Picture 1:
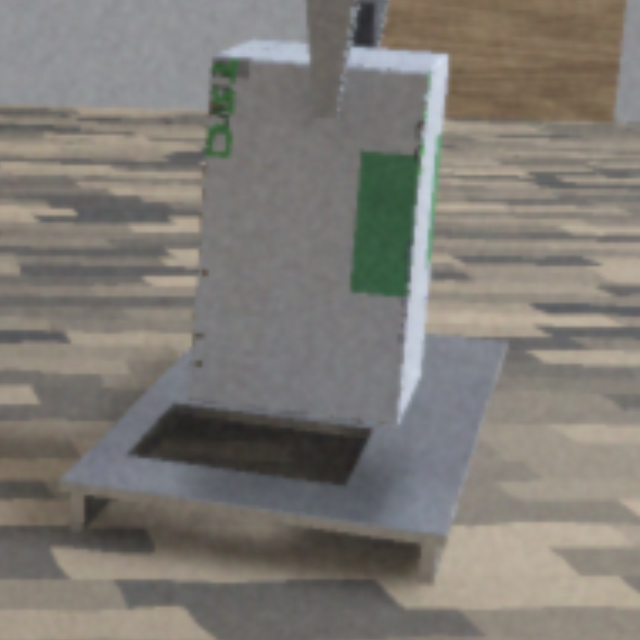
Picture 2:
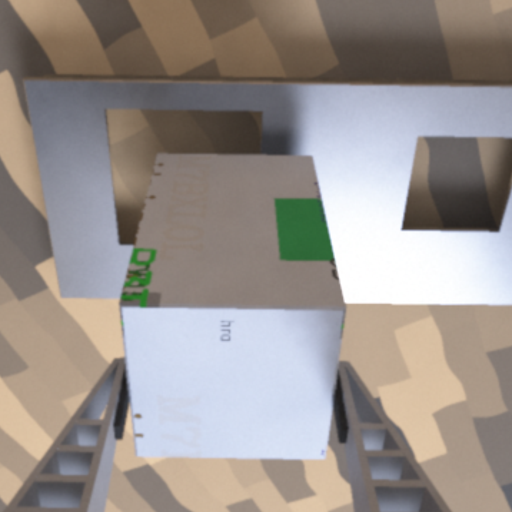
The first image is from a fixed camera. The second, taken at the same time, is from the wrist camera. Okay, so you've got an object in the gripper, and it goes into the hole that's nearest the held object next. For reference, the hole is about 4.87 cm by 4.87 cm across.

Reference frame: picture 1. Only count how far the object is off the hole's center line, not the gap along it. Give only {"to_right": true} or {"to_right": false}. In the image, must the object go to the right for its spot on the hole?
{"to_right": false}

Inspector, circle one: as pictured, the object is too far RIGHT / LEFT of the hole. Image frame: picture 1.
Right

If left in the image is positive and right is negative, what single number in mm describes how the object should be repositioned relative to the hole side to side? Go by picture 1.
+11.4 mm

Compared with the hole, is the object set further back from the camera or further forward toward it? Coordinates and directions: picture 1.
Further back

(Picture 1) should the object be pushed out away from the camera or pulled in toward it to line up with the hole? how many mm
pulled in toward the camera, 14.4 mm

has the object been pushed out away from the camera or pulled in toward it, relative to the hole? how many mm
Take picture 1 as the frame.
pushed out away from the camera, 14.4 mm
